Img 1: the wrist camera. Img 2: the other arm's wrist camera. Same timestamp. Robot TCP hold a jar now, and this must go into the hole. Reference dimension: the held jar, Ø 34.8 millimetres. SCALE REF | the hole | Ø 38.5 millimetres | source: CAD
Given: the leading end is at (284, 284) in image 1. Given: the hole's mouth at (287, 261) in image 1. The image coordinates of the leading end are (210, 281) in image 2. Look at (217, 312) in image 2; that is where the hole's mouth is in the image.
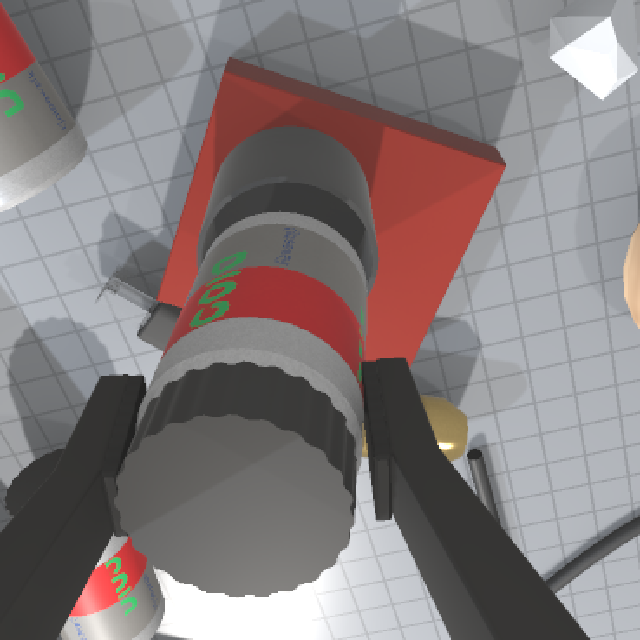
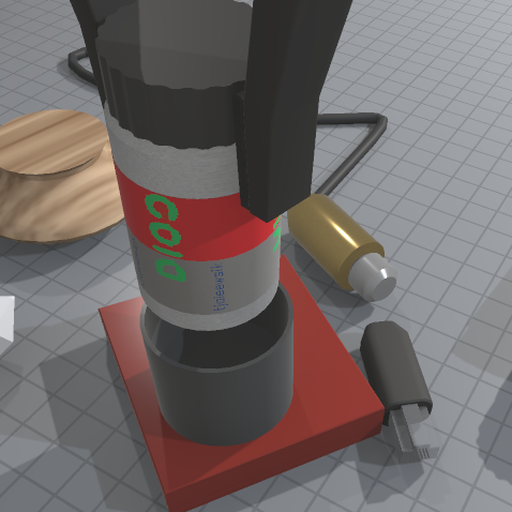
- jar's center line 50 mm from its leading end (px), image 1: (249, 440)
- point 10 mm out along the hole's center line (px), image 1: (286, 283)
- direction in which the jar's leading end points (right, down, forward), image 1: [0.07, -0.44, 0.90]
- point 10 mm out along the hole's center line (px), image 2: (214, 286)
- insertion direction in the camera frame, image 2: [-0.03, 0.68, 0.74]
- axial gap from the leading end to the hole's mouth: 12.8 mm
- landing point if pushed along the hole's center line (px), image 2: (214, 315)
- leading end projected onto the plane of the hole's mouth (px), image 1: (286, 256)
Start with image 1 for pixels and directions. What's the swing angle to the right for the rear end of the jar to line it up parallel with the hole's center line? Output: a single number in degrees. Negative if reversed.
4.3
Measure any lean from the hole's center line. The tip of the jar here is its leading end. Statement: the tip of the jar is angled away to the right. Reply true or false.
true
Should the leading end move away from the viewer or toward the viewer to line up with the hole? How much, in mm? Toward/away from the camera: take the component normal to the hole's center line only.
away, 1.3 mm
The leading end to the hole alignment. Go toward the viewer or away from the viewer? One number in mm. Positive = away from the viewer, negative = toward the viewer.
1.3
